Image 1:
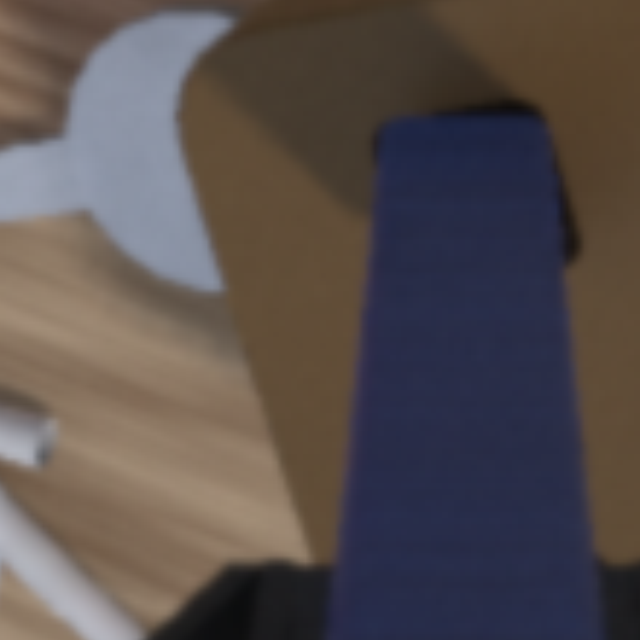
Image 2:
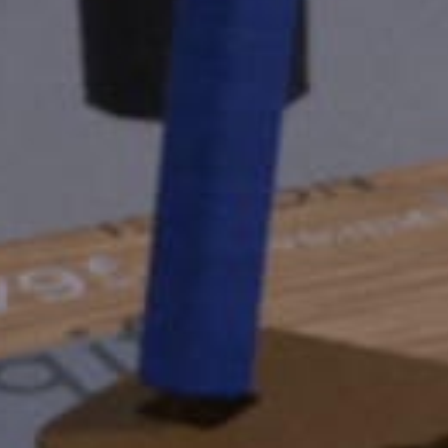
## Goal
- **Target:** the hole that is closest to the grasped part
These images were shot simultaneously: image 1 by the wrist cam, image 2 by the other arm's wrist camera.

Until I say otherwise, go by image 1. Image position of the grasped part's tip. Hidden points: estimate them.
(465,194)

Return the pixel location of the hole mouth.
(475,195)

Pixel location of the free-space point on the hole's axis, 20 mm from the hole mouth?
(386,313)

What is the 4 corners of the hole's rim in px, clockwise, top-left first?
(363,124), (539,93), (588,265), (414,293)

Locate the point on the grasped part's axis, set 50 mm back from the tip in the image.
(465,498)

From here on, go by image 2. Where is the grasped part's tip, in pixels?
(192,389)

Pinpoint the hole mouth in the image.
(198,404)

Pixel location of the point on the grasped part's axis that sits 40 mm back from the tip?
(228,72)

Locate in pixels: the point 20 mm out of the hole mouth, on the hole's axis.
(190,256)

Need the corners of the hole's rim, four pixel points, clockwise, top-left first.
(128,412), (185,377), (267,396), (212,432)

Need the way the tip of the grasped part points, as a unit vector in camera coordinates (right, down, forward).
[-0.12, 0.97, 0.19]

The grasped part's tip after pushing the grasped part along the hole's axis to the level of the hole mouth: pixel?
(193,403)

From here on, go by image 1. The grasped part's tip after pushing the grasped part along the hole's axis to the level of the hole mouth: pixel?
(472,184)

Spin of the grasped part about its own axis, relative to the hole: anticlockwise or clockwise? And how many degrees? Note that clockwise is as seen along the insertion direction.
Clockwise, 15 degrees

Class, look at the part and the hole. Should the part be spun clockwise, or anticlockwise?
anticlockwise

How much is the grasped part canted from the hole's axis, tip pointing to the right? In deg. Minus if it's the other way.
-16

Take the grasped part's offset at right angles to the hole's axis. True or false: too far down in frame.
False

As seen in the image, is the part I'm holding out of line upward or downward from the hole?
upward

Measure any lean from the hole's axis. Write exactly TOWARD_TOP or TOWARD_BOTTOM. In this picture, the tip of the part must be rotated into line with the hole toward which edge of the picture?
TOWARD_TOP

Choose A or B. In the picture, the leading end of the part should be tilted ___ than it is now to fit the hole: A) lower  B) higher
B

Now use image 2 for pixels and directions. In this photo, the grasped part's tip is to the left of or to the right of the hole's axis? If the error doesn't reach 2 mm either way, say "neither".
neither

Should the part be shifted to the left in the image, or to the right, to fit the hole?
It should be shifted to the right.
